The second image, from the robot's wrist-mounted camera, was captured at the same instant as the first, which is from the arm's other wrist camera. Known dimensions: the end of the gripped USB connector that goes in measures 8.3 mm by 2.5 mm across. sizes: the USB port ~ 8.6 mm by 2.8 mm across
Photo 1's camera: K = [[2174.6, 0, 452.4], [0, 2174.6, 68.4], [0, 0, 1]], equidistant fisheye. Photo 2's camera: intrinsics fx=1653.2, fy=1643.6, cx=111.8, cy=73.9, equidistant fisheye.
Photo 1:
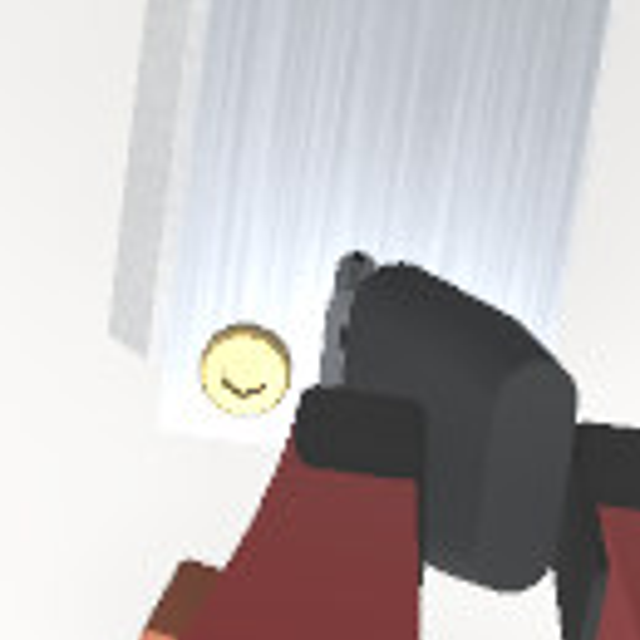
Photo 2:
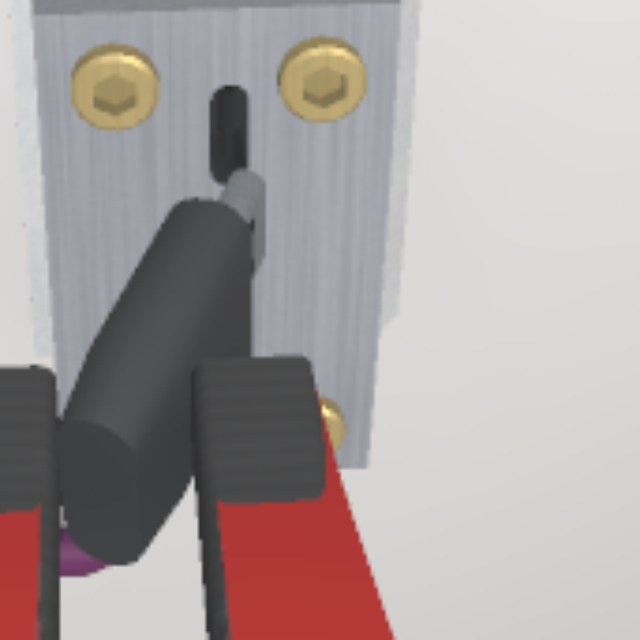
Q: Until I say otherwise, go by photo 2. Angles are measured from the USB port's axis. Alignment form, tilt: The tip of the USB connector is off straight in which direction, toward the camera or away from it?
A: The tip is off straight by 3.8° toward the camera.
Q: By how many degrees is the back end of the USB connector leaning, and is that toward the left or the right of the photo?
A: 24.5°, toward the left.
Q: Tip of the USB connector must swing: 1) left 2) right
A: 1
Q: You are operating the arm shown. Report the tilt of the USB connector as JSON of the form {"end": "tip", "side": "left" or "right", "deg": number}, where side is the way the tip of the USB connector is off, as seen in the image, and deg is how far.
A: {"end": "tip", "side": "right", "deg": 24.5}
